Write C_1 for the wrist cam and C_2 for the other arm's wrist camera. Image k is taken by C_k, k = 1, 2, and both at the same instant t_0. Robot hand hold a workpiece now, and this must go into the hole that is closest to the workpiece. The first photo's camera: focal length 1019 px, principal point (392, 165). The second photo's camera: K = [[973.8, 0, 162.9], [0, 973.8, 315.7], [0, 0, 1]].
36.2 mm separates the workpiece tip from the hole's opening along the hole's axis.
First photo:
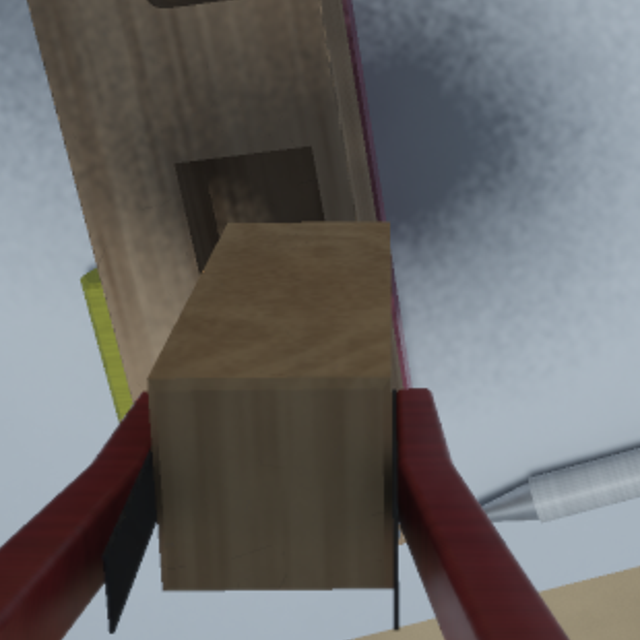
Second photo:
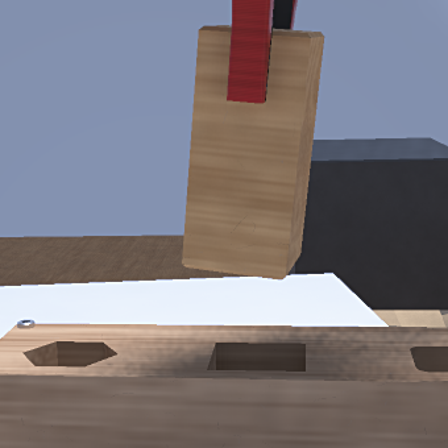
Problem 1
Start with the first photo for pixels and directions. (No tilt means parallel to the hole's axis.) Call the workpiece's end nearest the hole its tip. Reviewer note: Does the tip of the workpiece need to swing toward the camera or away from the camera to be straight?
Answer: The tip needs to swing 6° toward the camera.
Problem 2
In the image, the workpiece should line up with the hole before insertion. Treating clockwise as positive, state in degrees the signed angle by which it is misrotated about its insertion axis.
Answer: +8°
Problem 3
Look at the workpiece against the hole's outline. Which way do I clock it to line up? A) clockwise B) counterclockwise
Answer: B
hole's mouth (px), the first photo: (255, 219)
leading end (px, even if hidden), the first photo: (311, 296)
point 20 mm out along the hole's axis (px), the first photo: (241, 254)
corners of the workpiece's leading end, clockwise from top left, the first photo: (234, 227), (384, 225), (385, 363), (241, 365)
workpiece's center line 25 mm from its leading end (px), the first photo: (301, 347)
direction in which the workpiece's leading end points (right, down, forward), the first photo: [0.00, -0.24, 0.97]
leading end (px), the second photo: (242, 262)
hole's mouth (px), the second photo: (258, 356)
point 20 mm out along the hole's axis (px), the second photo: (258, 299)
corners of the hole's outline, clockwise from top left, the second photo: (215, 342), (305, 343), (305, 371), (206, 369)
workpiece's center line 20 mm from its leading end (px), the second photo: (248, 200)
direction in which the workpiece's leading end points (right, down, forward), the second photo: [-0.06, 0.95, 0.31]
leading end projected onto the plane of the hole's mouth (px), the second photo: (243, 370)
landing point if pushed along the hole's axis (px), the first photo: (327, 225)
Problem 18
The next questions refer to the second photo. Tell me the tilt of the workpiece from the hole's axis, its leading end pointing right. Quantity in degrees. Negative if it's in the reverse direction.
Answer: -6
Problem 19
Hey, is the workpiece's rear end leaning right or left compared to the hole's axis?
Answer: right
